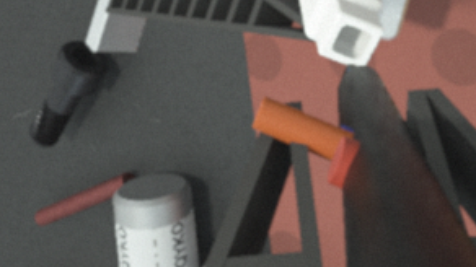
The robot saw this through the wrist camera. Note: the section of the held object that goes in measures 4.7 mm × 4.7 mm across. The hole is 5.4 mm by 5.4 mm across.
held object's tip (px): [357, 82]
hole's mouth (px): [351, 42]
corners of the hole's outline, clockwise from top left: [344, 22], [374, 34], [359, 61], [329, 50]
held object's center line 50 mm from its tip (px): [400, 238]
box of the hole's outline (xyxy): [329, 22, 374, 61]
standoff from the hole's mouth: 11.4 mm
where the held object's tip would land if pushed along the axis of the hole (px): [346, 44]
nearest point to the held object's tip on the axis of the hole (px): [363, 80]
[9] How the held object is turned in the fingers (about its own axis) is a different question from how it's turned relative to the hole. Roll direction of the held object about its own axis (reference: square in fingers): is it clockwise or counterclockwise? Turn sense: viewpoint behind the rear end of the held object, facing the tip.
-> clockwise
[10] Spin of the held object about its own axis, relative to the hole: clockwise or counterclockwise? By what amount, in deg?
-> counterclockwise, 3 deg
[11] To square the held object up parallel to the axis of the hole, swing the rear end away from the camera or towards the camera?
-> away
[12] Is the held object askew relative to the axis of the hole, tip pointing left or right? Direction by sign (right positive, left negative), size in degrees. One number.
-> 0
